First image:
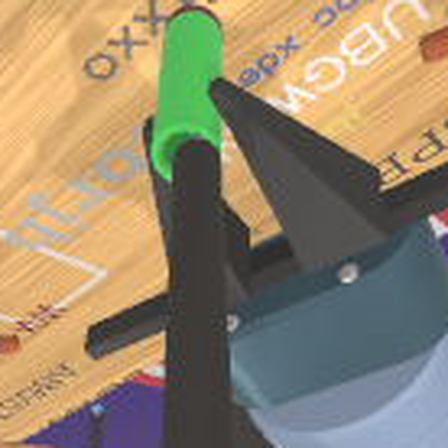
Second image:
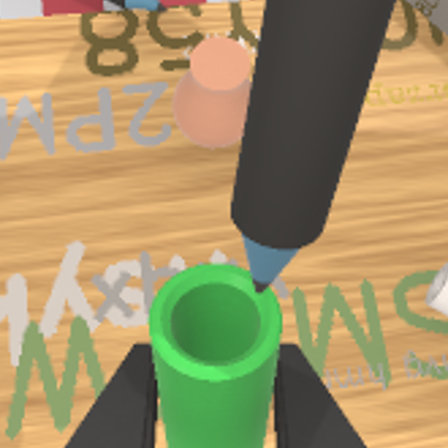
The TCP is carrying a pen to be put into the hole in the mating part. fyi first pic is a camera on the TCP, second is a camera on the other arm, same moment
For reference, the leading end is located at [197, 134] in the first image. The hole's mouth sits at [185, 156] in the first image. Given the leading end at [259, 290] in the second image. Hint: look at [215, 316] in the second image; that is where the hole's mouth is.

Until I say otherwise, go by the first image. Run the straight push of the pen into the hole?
Not yet. Swing the pen's back end 9° away from the camera, pivoting on its leading end. Move the pen 2.2 mm left and 5.5 mm away from the camera. Then push it straight in.
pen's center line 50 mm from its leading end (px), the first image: [197, 270]
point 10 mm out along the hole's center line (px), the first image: [183, 186]
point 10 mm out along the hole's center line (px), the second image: [215, 263]
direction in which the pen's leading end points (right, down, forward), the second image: [-0.11, 0.71, 0.69]
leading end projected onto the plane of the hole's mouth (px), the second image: [259, 291]
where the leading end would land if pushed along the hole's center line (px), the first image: [197, 133]
